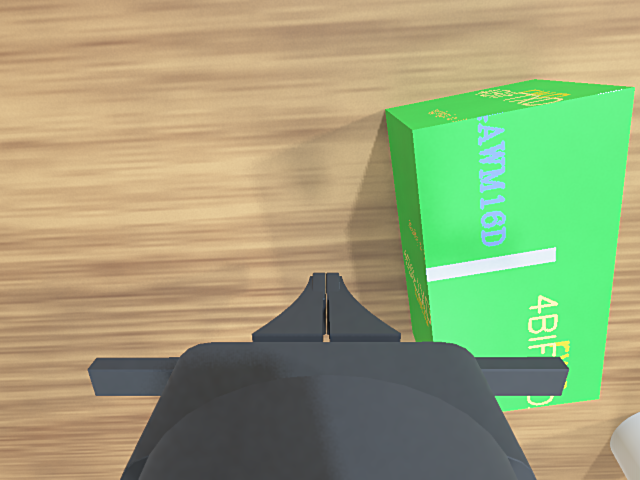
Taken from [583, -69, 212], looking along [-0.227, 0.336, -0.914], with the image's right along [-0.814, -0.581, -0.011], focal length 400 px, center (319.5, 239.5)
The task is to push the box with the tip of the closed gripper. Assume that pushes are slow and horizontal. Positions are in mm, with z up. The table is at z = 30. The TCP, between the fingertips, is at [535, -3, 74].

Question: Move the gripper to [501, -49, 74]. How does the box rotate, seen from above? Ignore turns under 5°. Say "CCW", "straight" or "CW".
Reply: CW

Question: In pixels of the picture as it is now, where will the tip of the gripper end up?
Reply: [471, 248]

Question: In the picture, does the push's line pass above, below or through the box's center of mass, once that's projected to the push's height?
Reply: Above it
